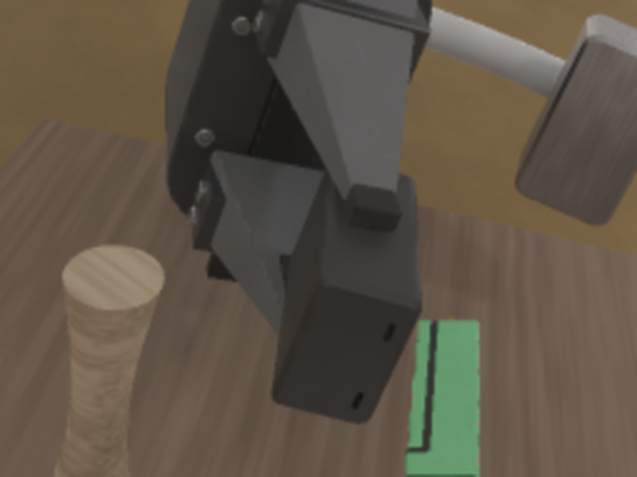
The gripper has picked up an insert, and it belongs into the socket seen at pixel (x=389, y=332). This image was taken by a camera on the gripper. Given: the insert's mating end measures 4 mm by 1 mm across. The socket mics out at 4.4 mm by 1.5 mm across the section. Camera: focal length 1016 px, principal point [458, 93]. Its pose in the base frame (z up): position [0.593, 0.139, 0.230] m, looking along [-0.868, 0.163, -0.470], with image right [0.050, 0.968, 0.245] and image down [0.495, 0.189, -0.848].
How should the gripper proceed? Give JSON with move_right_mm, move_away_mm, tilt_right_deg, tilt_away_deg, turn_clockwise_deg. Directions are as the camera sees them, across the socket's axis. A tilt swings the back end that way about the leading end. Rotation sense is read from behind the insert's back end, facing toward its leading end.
{"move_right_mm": -10.0, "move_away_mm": 23.3, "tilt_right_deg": 5, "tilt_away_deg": 2, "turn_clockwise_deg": 23}

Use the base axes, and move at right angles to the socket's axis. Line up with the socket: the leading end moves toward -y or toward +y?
-y

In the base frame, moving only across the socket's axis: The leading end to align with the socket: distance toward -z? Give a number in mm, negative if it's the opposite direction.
+25.1

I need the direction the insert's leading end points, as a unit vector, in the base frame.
[-0.99, 0.09, -0.07]

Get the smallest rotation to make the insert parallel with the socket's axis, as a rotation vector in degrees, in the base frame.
[0, 0, 5]

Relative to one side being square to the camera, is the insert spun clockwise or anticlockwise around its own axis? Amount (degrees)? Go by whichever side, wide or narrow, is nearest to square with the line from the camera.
Hard to tell from this view: probably between 22° clockwise and 12° anticlockwise. I'd look again from closer, or from another side.

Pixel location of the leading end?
[449, 326]

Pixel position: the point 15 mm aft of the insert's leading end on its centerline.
[446, 394]

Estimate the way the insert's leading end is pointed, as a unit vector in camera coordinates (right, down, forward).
[0.02, -0.42, 0.91]

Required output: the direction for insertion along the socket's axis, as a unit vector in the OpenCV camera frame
[-0.06, -0.44, 0.90]

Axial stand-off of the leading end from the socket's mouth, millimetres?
27.7 mm

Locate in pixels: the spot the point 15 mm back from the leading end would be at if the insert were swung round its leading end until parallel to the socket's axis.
[456, 397]

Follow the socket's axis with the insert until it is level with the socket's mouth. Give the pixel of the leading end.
[440, 223]
